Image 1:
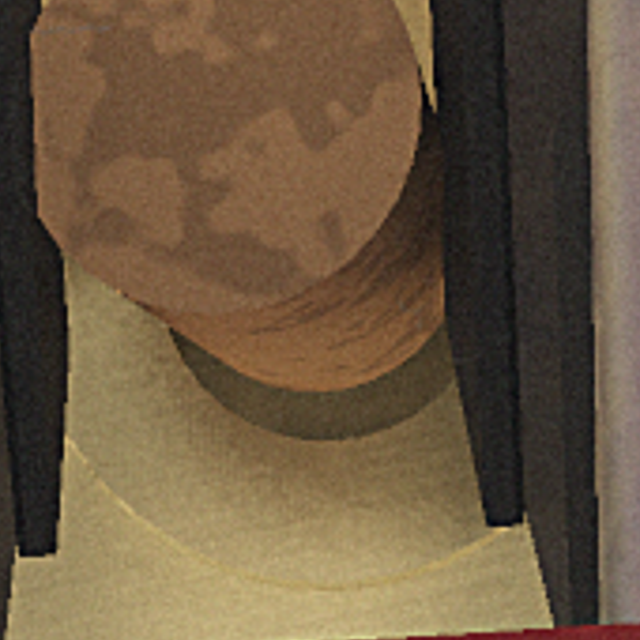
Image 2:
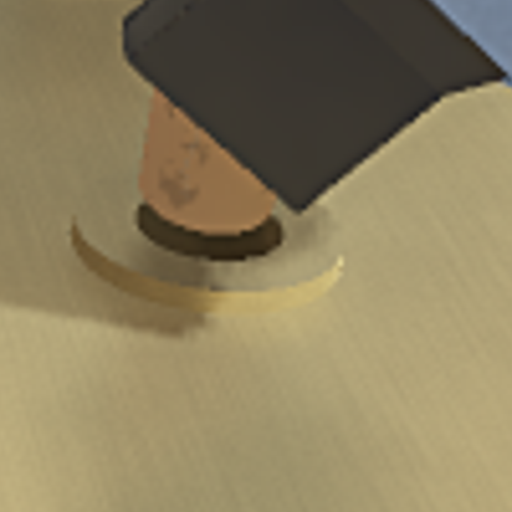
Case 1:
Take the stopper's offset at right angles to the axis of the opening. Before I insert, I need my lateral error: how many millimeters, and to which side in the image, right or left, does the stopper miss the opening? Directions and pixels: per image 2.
0.8 mm, left

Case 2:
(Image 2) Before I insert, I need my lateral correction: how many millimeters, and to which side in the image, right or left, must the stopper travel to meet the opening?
0.8 mm, right

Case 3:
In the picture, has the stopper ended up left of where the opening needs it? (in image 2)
Yes

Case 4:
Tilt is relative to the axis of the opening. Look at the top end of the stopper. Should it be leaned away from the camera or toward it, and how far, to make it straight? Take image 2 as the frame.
Away from the camera, 8.0 degrees

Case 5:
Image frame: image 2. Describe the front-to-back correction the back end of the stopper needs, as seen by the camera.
Leaning away from the camera

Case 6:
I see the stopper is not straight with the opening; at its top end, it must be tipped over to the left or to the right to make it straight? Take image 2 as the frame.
It must be tipped to the left.

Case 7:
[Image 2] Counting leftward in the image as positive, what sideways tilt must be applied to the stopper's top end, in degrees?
3.8°
